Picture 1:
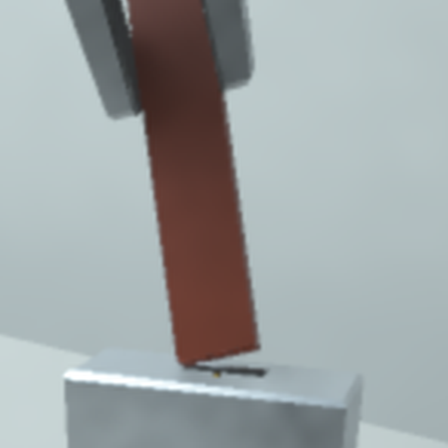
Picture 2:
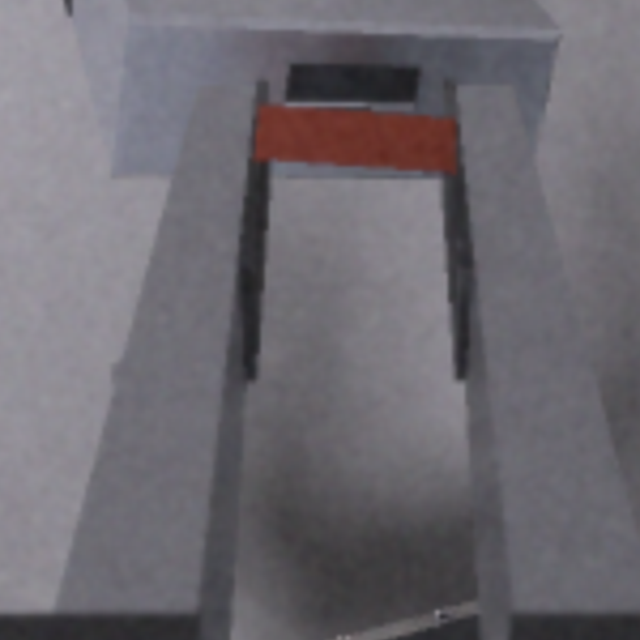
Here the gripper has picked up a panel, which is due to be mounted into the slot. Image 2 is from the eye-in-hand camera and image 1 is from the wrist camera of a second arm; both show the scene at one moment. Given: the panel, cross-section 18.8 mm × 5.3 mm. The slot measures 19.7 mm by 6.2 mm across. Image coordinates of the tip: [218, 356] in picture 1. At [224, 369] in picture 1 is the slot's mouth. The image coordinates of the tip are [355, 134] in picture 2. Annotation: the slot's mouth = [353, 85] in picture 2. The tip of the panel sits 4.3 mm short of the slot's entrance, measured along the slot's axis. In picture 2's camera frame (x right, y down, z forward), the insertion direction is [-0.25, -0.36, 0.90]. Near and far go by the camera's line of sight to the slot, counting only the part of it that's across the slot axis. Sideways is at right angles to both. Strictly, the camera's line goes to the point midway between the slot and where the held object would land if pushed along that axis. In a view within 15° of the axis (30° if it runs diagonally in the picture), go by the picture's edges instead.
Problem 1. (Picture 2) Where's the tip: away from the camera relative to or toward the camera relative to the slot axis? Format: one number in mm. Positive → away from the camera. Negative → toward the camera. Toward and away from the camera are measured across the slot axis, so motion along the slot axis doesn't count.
4.9

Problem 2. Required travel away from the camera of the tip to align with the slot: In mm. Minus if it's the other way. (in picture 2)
-4.9

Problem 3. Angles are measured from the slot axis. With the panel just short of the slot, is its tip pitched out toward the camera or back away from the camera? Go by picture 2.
Back away from the camera

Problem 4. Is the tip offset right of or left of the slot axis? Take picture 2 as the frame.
left

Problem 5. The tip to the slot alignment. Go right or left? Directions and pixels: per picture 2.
right

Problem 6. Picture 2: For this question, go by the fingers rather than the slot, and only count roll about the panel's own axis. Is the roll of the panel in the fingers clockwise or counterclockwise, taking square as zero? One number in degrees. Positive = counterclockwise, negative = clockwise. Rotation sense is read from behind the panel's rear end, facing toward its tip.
-4
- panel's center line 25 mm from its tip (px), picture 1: [203, 249]
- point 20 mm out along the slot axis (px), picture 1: [227, 281]
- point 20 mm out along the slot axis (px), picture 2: [389, 148]
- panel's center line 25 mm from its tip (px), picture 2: [355, 135]
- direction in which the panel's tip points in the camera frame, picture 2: [0.00, 0.10, 0.99]
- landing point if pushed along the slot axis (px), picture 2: [348, 121]
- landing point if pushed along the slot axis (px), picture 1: [218, 375]
